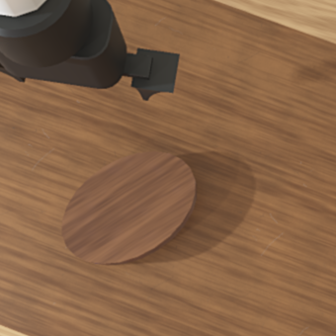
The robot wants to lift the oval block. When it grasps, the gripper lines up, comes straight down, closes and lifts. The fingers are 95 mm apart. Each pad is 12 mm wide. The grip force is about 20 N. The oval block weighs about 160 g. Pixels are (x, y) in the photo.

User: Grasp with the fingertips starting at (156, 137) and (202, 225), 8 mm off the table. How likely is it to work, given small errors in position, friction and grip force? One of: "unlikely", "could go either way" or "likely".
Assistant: could go either way
